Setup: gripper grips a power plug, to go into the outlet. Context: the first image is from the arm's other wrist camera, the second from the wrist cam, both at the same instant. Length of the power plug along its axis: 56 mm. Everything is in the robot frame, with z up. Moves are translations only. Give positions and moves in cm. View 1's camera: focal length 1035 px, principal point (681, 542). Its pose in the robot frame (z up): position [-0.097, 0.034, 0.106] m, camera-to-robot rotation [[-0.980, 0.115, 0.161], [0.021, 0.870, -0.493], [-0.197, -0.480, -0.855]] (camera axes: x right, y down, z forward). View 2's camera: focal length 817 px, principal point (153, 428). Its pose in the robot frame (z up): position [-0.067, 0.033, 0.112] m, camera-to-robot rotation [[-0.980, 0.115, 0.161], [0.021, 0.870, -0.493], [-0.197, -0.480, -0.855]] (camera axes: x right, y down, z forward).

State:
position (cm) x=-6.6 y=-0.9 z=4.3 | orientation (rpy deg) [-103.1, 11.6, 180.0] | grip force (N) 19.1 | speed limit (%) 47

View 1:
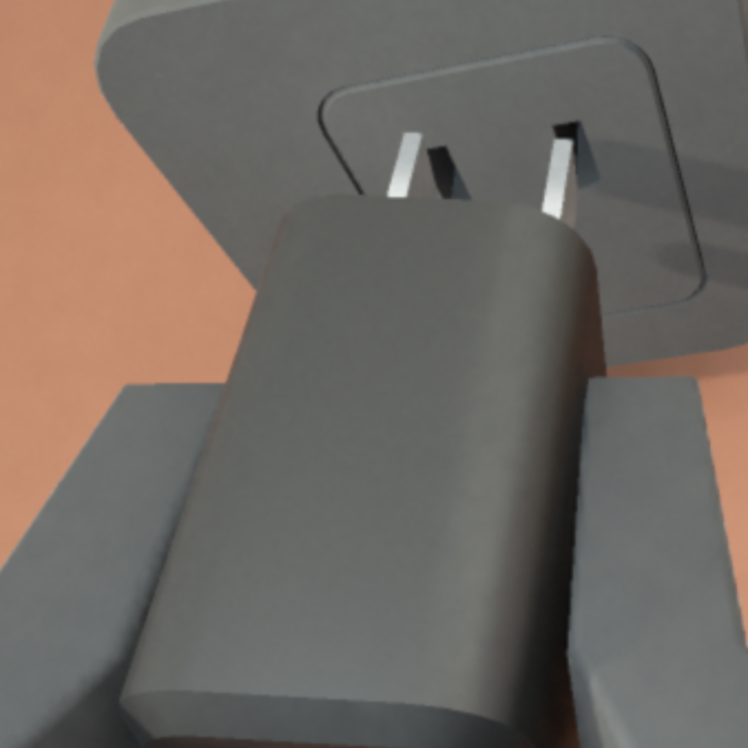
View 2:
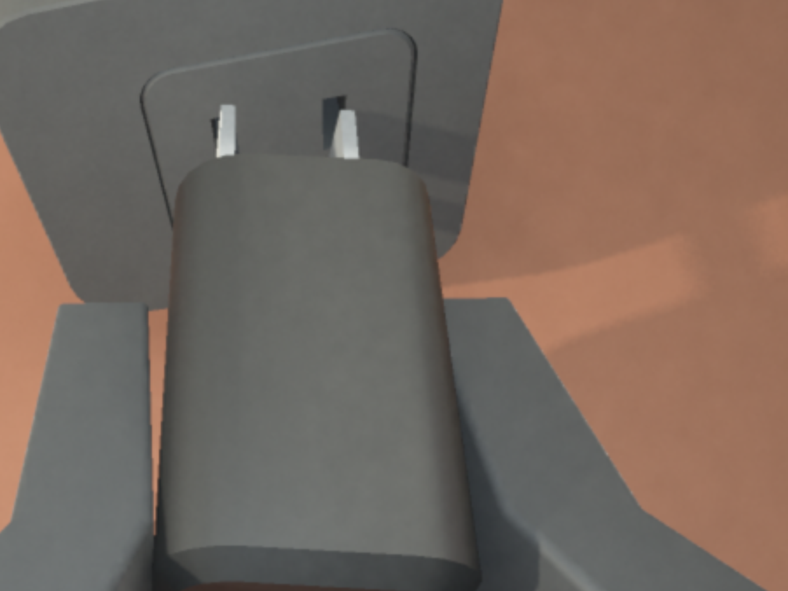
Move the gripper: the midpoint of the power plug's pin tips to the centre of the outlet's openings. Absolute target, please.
x=-6.7 y=-1.4 z=3.8
